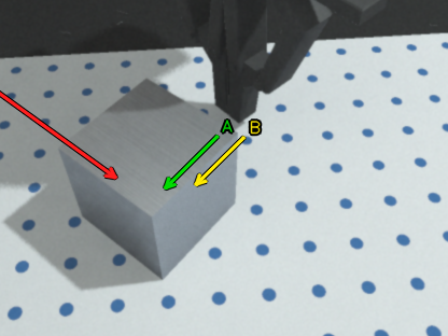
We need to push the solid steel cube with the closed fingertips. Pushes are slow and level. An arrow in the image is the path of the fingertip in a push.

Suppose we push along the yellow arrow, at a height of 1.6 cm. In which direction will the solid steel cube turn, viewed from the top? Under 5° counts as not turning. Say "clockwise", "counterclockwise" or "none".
clockwise
